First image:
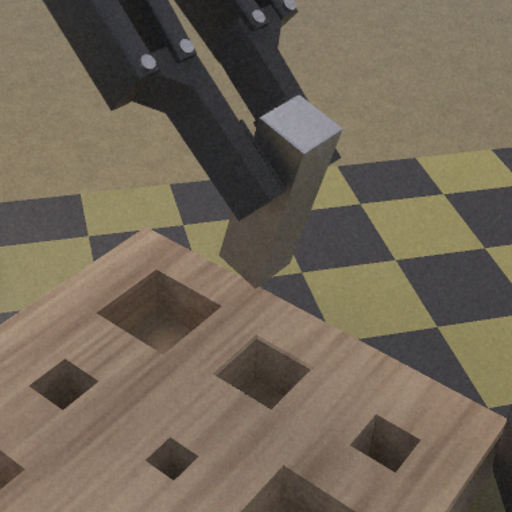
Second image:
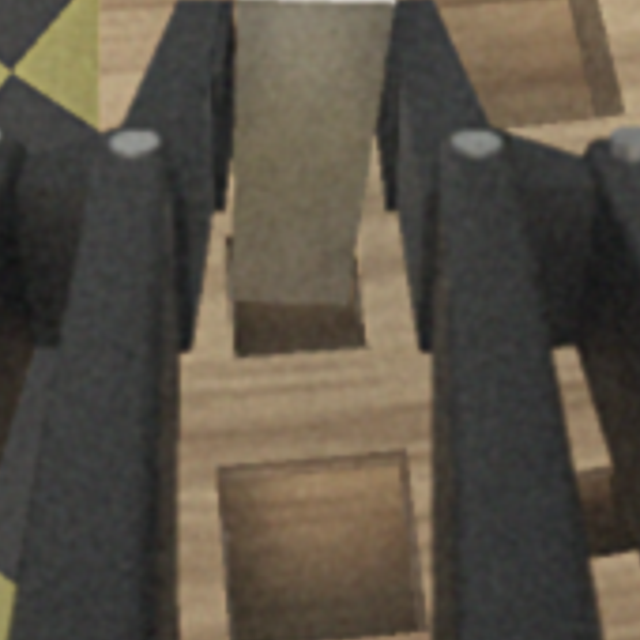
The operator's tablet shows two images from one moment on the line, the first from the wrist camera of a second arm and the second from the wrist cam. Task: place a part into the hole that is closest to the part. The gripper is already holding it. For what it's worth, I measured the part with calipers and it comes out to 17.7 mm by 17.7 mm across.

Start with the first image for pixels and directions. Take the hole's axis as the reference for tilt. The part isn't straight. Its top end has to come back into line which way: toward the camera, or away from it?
away
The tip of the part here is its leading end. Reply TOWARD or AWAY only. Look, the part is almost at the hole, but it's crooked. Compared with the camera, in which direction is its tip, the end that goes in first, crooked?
AWAY
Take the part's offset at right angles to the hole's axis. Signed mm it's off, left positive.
6.3 mm
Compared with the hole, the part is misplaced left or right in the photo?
Left
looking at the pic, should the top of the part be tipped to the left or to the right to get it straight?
left
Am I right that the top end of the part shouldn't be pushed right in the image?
Yes
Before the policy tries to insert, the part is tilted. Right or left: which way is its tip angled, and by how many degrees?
Left, 10 degrees
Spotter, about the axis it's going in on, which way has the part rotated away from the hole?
Clockwise
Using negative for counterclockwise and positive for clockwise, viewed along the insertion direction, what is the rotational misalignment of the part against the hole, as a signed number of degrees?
+5°
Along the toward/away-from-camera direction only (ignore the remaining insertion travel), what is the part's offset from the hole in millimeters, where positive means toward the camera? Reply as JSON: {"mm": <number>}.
{"mm": -5.8}
